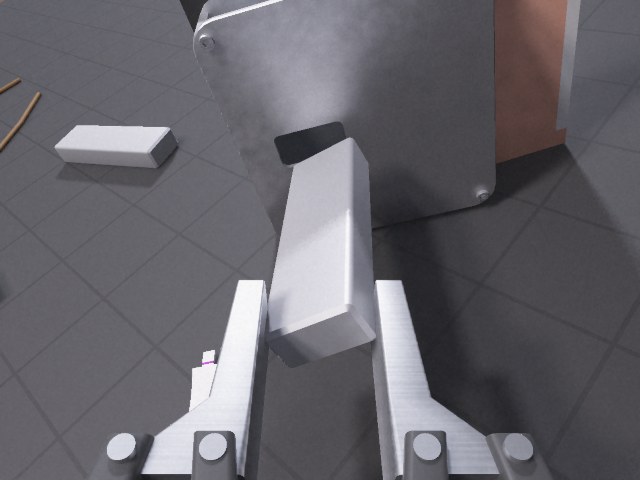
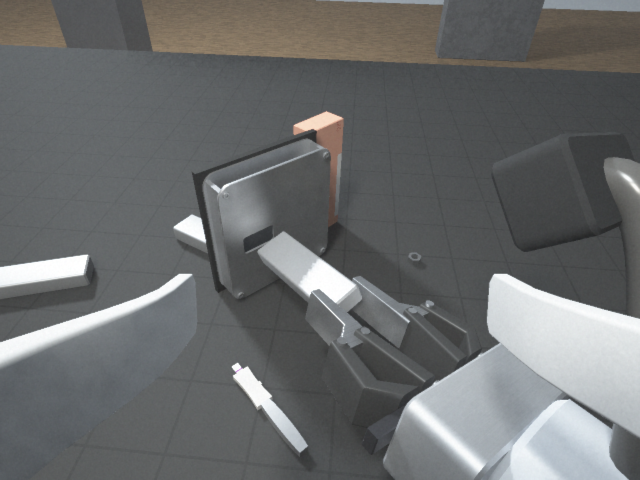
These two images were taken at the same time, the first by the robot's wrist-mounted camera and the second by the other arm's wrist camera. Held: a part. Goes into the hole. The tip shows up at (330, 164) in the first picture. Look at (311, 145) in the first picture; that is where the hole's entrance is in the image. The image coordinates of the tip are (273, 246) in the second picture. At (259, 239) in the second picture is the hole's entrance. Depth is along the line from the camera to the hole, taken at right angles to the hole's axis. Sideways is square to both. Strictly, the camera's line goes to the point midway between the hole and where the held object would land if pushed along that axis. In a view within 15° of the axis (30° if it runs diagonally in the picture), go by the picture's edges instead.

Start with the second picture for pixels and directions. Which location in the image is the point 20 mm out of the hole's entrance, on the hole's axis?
(276, 254)

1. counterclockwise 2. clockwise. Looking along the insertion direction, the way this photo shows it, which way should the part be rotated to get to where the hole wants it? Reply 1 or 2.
2

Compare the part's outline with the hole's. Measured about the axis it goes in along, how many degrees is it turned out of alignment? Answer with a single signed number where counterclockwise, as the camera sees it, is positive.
+16.5 degrees

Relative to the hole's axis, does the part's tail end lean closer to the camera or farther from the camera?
Closer

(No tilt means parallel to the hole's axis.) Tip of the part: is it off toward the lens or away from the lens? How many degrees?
Away from the lens, 9.5°

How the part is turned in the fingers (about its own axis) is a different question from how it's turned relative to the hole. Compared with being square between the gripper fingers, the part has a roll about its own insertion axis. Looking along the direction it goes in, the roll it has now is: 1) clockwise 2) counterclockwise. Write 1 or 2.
2

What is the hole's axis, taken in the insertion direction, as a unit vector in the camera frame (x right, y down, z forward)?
[-0.64, -0.50, 0.58]

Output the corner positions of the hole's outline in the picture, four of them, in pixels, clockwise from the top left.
(242, 238), (273, 224), (274, 240), (244, 254)

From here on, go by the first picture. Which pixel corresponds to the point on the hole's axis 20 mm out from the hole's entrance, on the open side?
(314, 180)

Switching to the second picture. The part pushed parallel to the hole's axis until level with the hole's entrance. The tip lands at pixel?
(266, 240)

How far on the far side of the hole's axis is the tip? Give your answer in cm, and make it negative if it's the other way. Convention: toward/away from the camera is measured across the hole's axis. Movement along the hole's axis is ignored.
0.61

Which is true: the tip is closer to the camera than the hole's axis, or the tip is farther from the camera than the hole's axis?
Farther

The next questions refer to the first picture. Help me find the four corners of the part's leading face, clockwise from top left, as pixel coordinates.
(296, 166), (350, 138), (365, 163), (312, 189)

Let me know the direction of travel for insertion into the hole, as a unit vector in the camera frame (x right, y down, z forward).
[-0.06, -0.71, 0.70]

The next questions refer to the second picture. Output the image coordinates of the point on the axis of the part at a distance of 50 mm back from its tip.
(315, 281)

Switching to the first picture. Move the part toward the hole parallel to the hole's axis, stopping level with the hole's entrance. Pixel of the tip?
(329, 150)

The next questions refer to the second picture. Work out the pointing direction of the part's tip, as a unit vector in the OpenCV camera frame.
[-0.58, -0.41, 0.70]

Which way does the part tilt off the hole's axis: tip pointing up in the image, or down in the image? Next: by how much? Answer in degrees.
Down, 1.0 deg

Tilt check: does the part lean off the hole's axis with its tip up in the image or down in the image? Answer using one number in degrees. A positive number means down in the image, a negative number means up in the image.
1.0

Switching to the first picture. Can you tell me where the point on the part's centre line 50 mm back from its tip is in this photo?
(324, 258)
